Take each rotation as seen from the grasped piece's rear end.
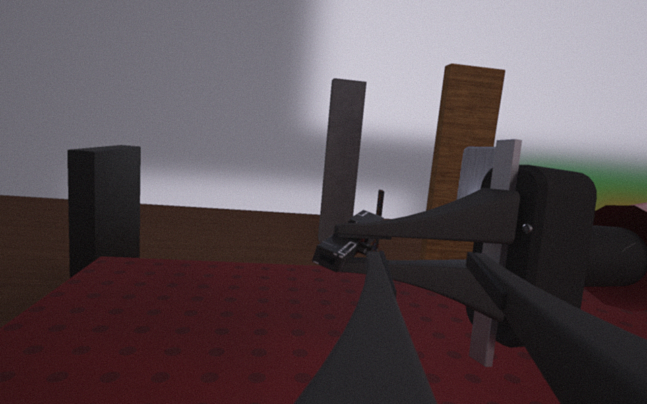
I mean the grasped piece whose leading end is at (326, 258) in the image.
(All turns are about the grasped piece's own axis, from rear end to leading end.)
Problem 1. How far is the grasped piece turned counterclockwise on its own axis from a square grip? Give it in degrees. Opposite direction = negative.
14
